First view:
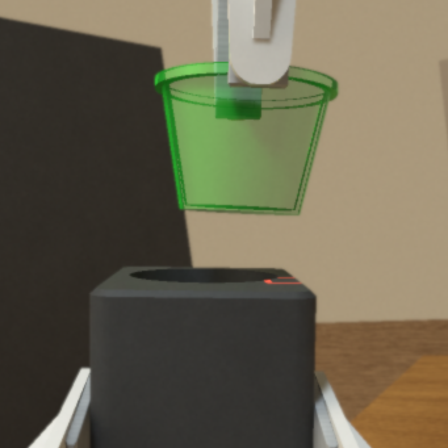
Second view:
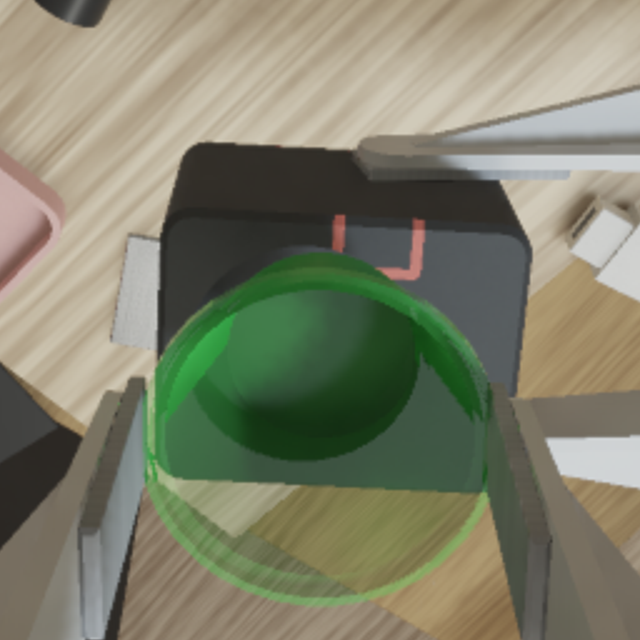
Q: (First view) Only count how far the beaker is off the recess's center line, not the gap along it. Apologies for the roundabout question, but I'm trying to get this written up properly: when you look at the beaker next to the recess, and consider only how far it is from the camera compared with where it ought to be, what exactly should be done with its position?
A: Move it farther from the camera
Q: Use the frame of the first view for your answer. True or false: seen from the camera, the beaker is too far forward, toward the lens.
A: True
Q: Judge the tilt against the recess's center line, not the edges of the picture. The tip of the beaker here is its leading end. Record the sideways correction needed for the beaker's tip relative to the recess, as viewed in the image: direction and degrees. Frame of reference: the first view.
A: Right, 2°
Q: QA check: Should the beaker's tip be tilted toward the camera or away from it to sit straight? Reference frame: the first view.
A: The tip should be tilted 2° away from the camera.
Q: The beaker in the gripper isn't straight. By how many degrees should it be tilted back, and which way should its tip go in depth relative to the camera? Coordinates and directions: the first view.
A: 2°, tip away from the camera
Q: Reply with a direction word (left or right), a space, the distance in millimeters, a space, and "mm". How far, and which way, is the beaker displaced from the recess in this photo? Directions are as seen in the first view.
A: right 7.5 mm
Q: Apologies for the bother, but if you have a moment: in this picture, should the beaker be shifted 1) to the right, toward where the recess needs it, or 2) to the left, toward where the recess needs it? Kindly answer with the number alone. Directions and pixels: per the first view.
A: 2
